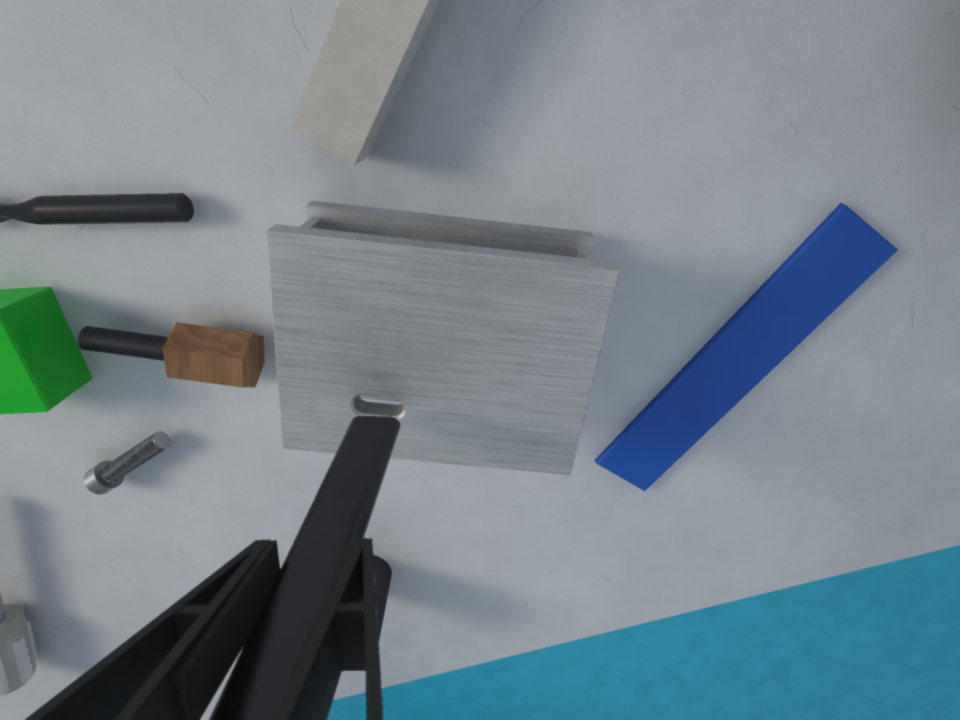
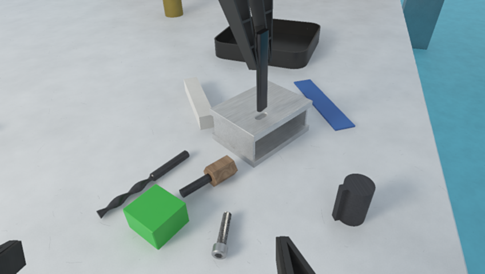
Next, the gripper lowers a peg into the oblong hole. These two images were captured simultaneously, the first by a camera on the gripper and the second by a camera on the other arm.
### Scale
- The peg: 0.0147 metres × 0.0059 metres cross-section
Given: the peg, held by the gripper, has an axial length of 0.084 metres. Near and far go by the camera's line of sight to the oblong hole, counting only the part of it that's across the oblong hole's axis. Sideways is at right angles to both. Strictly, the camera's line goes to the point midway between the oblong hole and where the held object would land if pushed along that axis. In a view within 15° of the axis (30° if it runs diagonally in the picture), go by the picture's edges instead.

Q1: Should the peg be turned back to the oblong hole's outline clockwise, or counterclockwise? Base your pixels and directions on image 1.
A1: clockwise
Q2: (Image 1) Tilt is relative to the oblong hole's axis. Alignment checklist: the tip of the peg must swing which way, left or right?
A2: left
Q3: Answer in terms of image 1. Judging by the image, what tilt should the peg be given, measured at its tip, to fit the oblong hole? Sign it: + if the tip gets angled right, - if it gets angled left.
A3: -2.4°
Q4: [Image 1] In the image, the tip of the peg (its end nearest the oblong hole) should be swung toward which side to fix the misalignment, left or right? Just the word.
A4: left
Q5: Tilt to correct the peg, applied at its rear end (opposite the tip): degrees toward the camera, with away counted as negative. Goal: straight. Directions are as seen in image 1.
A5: 2.5°
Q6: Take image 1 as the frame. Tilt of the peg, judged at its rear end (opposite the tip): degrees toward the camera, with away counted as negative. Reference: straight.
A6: -2.5°
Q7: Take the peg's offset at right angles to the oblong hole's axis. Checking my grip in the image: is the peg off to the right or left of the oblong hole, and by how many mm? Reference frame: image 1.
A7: Right, 0.9 mm
